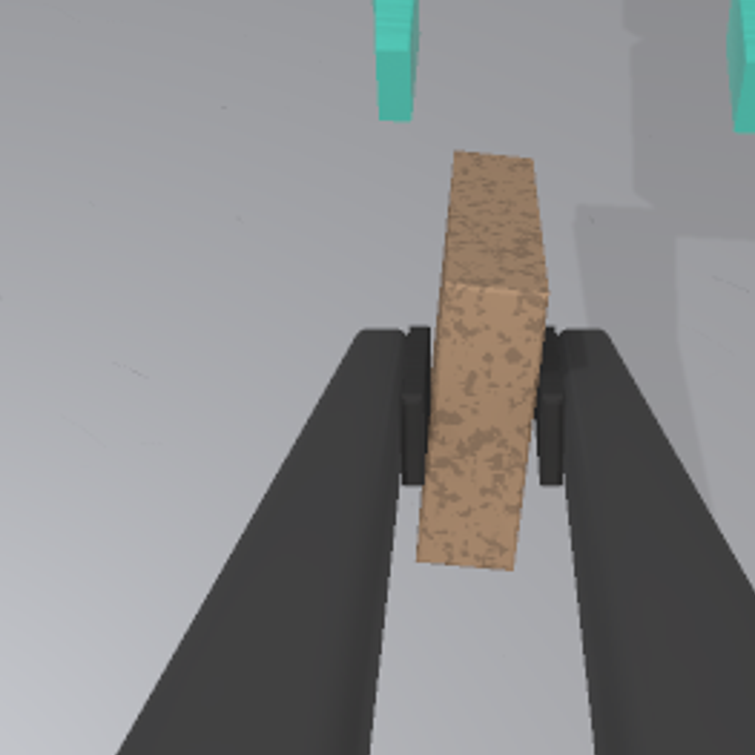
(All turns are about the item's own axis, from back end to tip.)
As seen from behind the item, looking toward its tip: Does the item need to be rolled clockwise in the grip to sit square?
No
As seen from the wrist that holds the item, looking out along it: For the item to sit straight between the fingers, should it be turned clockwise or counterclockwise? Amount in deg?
6° counterclockwise
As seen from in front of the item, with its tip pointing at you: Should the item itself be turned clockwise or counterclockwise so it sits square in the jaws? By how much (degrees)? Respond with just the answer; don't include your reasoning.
6° clockwise
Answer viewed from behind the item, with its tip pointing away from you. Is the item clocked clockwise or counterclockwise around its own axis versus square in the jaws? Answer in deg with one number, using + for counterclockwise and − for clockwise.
-6
